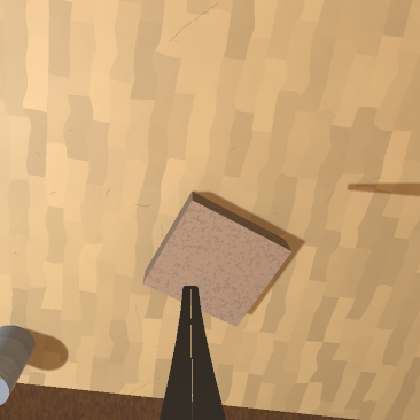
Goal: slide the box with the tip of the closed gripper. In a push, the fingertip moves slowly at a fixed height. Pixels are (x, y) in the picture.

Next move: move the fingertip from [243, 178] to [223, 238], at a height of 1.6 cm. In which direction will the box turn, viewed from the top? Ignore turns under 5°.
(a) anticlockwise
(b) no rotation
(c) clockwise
b

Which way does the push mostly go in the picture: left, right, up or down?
down
